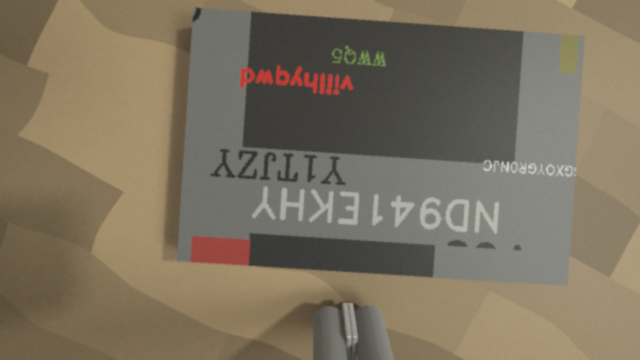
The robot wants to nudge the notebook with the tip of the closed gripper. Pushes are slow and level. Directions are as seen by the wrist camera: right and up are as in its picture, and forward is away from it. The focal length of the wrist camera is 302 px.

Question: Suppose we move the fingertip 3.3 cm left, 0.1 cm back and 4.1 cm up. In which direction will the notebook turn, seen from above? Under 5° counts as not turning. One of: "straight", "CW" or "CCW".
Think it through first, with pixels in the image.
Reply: The push goes from (347, 316) to (256, 203).
In the image, it goes mostly up.
The center of mass is at (378, 149).
The push's line passes left of the center of mass.
Pushing up, left of the center of mass, turns it clockwise.
Answer: CW

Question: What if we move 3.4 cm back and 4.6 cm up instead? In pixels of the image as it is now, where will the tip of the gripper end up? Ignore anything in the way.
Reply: (359, 195)

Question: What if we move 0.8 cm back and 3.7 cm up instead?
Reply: (349, 217)
